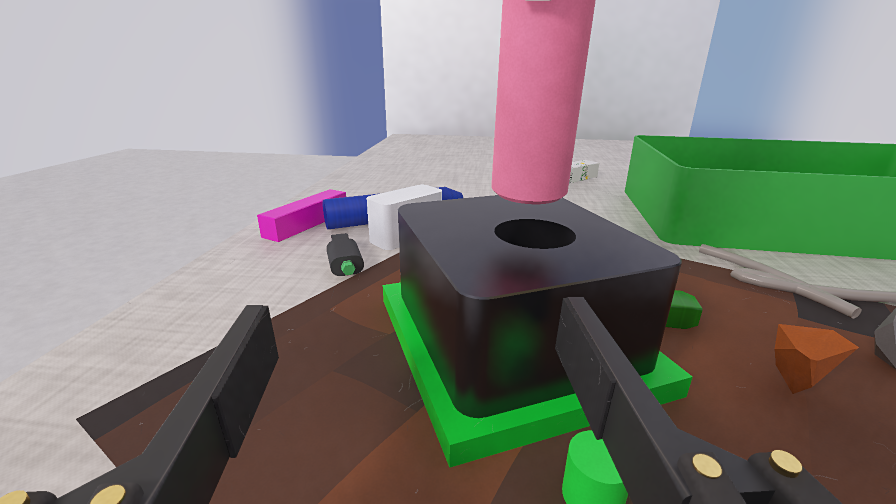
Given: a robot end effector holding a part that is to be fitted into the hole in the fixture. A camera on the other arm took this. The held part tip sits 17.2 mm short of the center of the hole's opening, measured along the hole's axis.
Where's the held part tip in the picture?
(528, 192)
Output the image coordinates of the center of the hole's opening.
(534, 232)
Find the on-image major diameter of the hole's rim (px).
82 px
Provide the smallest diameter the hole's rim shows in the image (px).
29 px
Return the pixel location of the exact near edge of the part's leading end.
(527, 203)
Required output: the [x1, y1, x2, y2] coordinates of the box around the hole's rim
[494, 219, 576, 248]
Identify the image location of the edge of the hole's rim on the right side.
(576, 236)
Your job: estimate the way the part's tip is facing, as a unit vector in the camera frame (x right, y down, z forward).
[-0.01, 0.89, 0.45]
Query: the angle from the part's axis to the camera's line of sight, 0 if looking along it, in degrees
70.9 degrees
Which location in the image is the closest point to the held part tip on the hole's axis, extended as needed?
(538, 193)
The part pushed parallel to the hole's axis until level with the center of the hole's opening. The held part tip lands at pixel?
(525, 231)
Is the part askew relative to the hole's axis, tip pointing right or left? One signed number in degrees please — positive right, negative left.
-0.8
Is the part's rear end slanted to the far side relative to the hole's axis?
No
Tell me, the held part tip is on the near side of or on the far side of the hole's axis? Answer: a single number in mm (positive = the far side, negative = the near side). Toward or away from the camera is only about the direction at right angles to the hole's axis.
1.0
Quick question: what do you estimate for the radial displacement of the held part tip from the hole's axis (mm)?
4.1 mm
